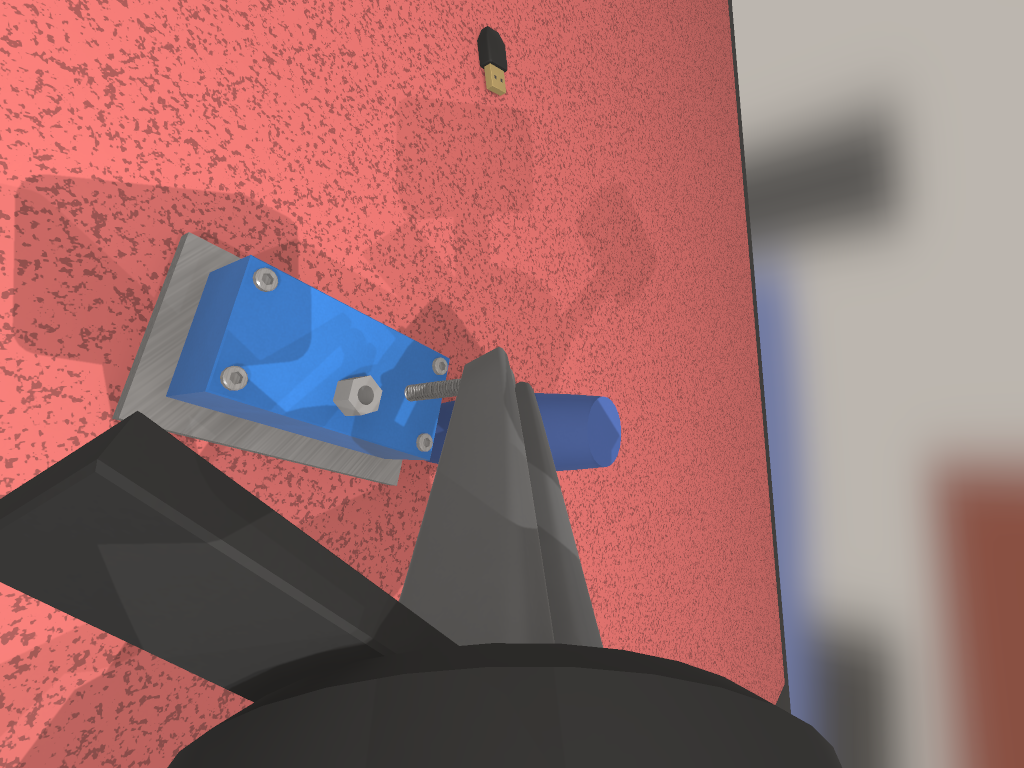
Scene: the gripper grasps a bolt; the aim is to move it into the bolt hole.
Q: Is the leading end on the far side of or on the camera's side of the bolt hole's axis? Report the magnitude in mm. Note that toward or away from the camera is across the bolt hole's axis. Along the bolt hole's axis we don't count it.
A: 0 mm
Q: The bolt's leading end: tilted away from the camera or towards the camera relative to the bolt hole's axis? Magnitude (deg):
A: 9 deg towards
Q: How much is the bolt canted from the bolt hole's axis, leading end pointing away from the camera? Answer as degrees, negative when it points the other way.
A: -9
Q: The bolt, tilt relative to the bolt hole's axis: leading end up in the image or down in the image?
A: down
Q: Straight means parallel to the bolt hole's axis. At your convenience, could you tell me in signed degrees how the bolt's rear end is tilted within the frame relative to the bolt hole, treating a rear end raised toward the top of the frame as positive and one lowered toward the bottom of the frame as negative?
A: +2°
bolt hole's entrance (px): [365, 395]
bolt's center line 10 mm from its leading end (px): [436, 389]
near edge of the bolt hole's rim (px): [357, 395]
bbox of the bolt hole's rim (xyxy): [357, 385, 373, 404]
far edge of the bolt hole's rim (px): [373, 394]
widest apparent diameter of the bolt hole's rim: 20 px
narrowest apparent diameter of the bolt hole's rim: 16 px
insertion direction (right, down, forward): [-0.79, 0.07, 0.61]
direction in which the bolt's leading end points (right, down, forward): [-0.87, 0.10, 0.49]
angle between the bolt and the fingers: 69 deg
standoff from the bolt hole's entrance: 20 mm
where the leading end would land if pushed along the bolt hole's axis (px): [366, 396]
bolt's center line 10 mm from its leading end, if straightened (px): [433, 391]
